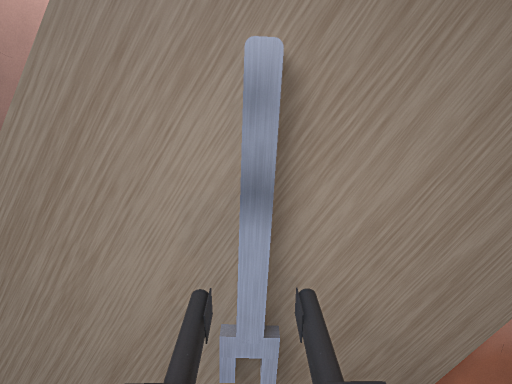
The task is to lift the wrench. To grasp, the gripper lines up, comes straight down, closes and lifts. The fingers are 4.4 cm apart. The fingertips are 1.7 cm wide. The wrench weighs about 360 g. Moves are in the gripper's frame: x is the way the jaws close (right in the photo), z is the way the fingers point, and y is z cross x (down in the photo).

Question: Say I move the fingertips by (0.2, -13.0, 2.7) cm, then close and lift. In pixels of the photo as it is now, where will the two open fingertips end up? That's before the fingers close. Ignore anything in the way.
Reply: (209, 34) and (303, 35)

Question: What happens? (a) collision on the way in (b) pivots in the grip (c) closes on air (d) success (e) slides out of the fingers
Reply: b

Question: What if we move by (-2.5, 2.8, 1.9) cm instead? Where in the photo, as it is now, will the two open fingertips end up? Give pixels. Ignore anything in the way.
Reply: (178, 316) and (248, 316)

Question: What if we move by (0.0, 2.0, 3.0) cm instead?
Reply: (219, 293) and (287, 293)
